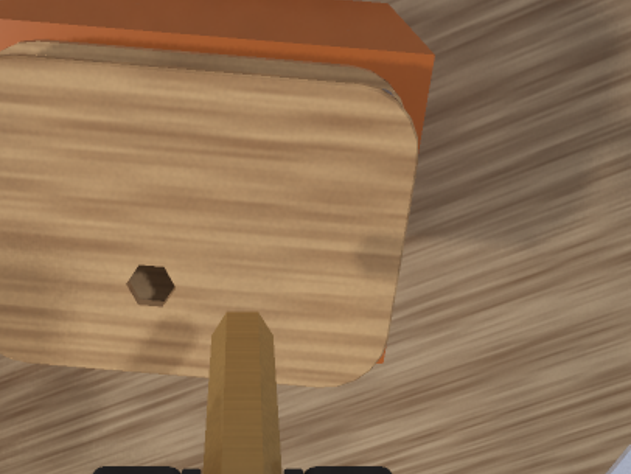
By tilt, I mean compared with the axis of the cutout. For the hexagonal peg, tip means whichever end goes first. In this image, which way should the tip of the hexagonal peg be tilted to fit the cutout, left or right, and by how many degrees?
Right, 3 degrees
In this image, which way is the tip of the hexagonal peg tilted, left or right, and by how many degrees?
Left, 3 degrees
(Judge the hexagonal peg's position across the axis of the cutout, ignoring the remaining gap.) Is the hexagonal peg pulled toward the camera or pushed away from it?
pulled
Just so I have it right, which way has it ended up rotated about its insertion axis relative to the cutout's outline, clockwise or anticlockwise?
Anticlockwise
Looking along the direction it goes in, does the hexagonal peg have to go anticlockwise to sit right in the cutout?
No
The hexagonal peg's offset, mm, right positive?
15.1 mm
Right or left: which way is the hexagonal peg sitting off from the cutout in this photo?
right
